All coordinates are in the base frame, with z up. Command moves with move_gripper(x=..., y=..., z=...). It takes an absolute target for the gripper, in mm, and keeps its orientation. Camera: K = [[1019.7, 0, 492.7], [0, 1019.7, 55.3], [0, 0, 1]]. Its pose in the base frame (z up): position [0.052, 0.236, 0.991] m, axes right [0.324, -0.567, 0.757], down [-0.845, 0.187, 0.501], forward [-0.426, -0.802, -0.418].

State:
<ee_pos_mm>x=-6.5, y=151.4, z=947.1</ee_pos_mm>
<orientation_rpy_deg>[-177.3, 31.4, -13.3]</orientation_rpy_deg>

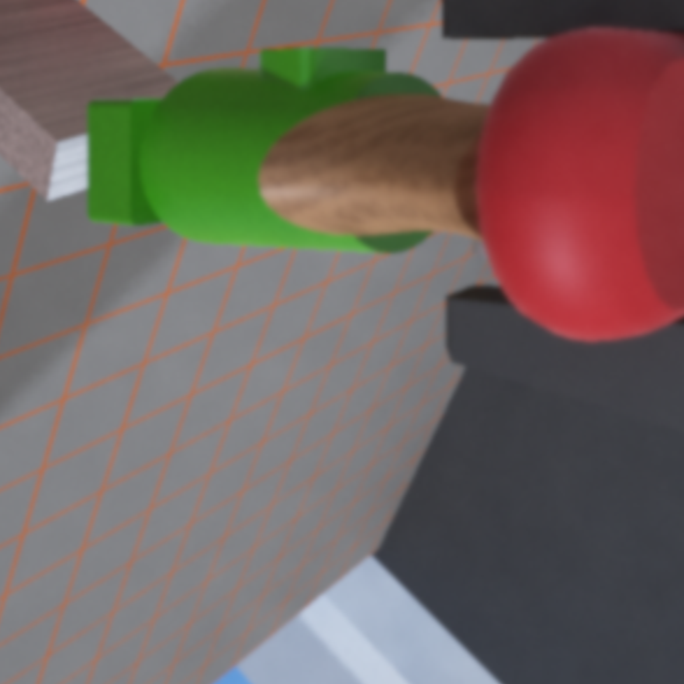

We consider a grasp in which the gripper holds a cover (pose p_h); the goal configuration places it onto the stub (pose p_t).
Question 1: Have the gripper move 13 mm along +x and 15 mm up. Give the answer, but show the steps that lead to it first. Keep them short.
Now at x=-6.5, y=151.4, z=947.1
Move by x=13.0, y=0.0, z=15.0
x: -6.5 + 13.0 = 6.5
y: 151.4 + 0.0 = 151.4
z: 947.1 + 15.0 = 962.1
So: move_gripper(x=6.5, y=151.4, z=962.1)
